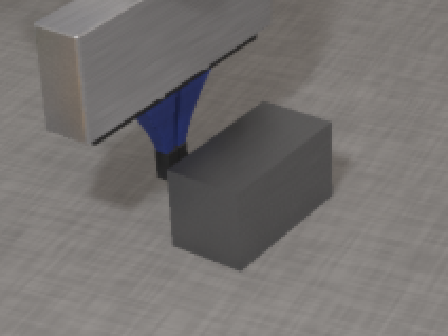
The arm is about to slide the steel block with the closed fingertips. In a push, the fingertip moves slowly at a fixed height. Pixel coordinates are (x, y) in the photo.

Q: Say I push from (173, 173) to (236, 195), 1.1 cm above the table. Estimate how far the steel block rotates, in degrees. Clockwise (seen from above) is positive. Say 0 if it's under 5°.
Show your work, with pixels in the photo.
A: In the photo, it goes mostly right.
The center of mass is at (252, 183). Projected to the push's height, it's at (253, 200).
The push's line passes through the center of mass.
Pushing right, through the center of mass, slides it with almost no turn.
Answer: 0
